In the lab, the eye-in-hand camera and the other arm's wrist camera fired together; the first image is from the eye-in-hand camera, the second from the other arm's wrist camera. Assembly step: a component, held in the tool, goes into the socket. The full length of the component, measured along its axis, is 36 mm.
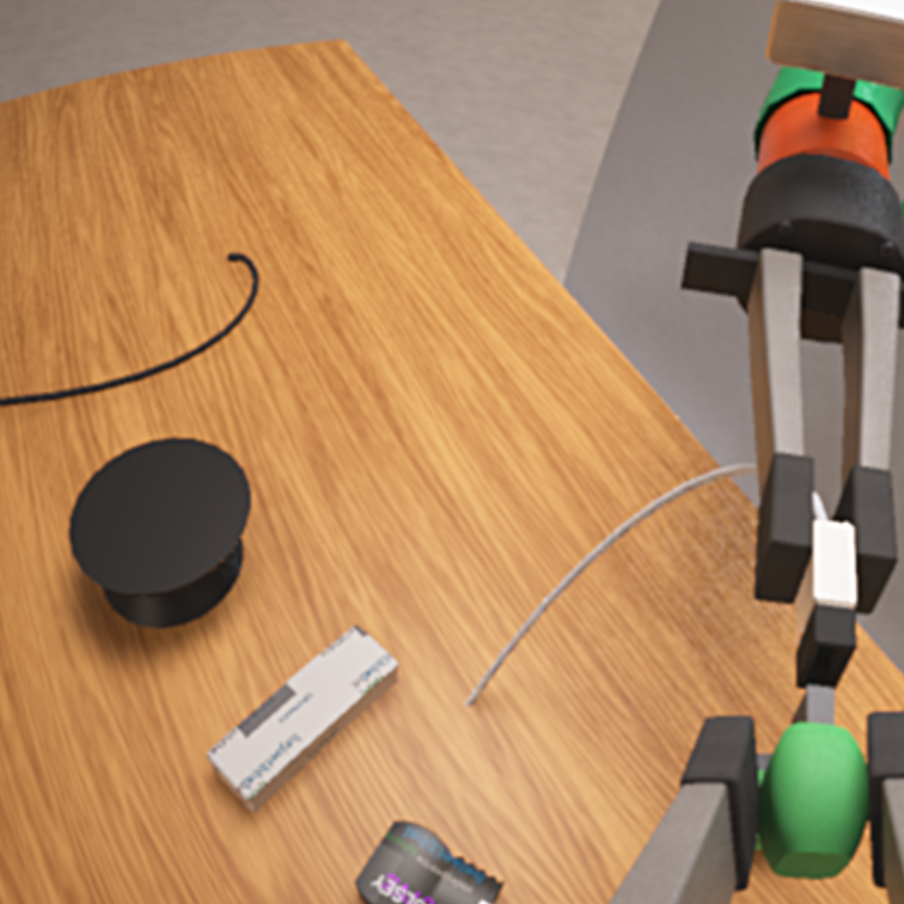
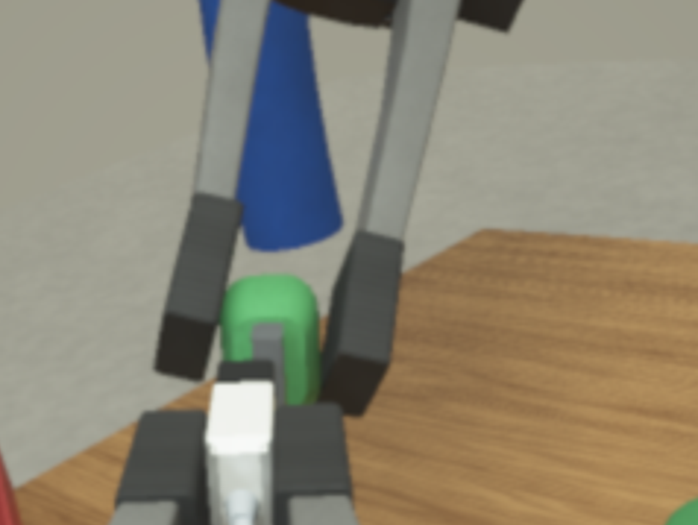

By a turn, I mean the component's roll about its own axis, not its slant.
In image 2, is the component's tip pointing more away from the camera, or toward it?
Toward
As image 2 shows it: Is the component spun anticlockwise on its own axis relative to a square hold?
Yes
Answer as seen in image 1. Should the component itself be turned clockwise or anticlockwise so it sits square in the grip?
Anticlockwise
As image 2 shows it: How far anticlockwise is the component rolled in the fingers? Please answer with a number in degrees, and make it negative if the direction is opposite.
+16
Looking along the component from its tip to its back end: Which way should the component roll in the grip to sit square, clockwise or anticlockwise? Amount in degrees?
Clockwise, 16°
